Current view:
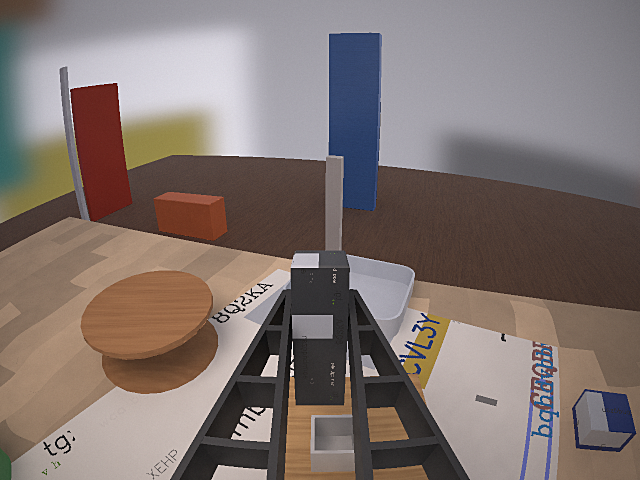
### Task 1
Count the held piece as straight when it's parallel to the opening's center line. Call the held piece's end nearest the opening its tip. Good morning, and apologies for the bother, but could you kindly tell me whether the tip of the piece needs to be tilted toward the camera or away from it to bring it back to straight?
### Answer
Away
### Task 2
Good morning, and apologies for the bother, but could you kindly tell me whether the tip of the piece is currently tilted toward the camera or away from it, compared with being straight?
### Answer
Toward
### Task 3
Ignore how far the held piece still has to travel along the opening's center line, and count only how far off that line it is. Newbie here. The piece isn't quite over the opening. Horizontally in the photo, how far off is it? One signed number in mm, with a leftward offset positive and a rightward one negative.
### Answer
+9 mm
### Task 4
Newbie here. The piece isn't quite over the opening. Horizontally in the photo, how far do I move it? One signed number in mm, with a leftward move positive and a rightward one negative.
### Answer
-9 mm
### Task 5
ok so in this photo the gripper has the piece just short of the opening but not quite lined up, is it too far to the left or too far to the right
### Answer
too far to the left
